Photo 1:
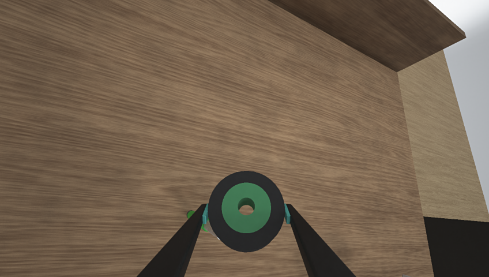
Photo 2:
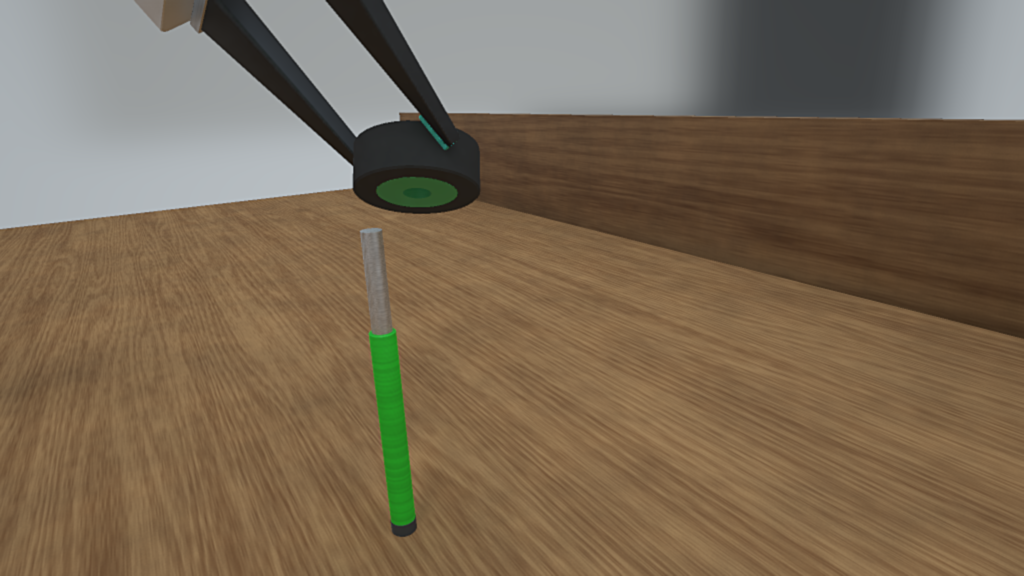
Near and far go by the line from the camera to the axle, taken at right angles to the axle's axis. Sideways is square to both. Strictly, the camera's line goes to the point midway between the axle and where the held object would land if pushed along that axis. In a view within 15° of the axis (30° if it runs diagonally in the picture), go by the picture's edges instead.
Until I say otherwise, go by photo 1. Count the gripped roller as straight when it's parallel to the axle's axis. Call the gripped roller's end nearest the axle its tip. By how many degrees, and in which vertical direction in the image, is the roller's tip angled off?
9° down
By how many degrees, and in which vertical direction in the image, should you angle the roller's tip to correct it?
9° up
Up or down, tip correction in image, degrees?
Up 9°
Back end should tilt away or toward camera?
away
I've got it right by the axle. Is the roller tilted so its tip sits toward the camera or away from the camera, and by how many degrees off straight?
Tip away from the camera, 29°
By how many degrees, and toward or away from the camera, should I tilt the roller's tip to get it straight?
29 degrees, toward the camera.
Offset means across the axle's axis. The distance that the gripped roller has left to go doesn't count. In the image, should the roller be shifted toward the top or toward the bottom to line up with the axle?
Toward the bottom
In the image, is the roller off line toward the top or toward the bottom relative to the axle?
Toward the top
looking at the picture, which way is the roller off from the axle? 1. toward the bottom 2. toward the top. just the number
2
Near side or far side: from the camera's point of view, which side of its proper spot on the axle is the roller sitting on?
Far side
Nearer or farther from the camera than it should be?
farther
